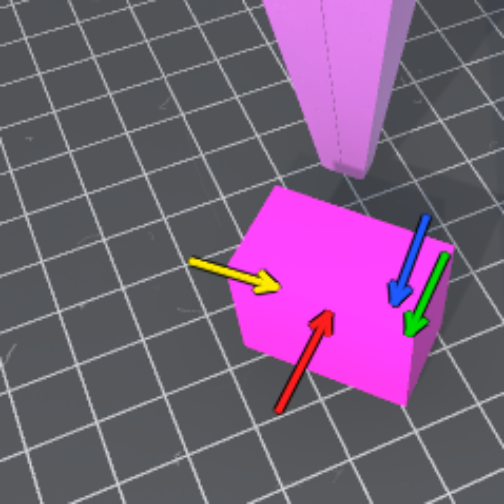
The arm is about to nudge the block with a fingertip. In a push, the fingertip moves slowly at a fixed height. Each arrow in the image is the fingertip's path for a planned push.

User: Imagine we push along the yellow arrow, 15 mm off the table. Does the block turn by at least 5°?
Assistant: No.

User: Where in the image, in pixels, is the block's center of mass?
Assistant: (342, 299)

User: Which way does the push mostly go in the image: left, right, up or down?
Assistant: right

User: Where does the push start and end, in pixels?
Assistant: From (191, 261) to (275, 286)
